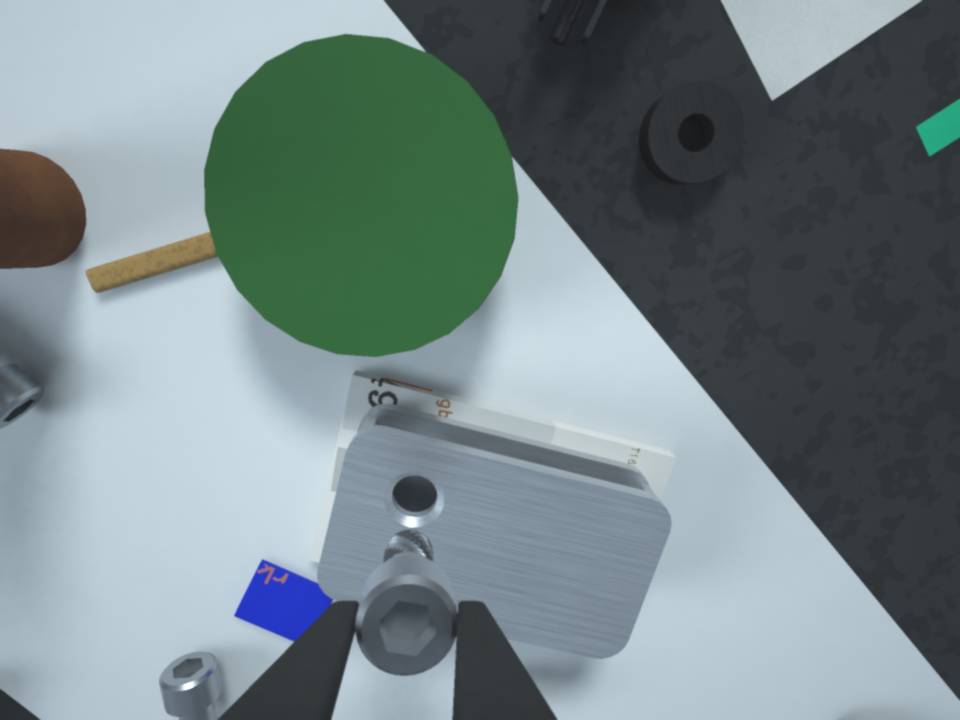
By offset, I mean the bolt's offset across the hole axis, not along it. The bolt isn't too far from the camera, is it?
Yes, it is.

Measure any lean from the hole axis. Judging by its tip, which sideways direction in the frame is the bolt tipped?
Left

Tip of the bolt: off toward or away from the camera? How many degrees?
Away, 13°

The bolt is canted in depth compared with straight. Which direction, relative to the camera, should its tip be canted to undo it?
Toward the camera

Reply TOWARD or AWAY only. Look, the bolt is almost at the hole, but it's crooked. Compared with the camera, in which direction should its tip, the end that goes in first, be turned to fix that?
TOWARD

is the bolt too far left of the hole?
no

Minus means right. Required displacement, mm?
1.0 mm

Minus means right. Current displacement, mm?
-1.0 mm
